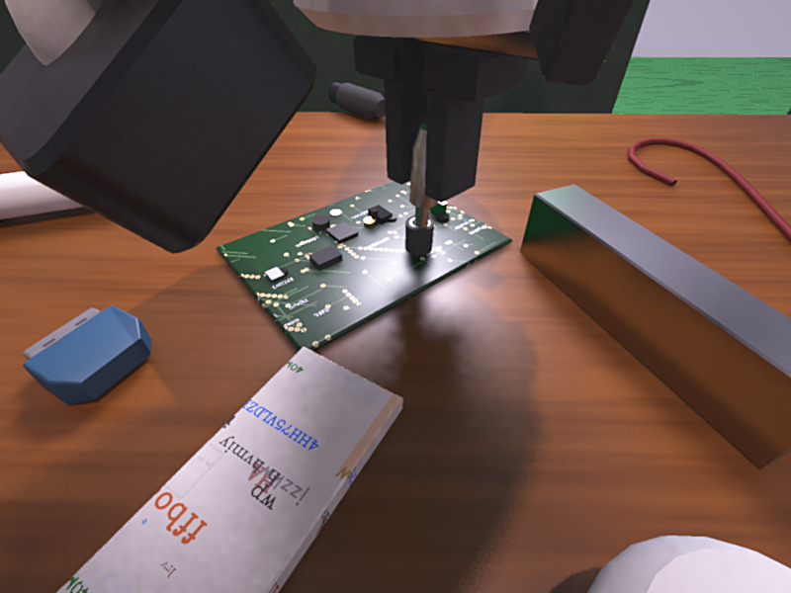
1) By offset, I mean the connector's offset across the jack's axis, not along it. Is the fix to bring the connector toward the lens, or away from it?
Away from the lens, 2.3 mm.

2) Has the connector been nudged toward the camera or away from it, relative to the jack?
Toward it

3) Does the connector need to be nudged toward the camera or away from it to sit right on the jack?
Away from it
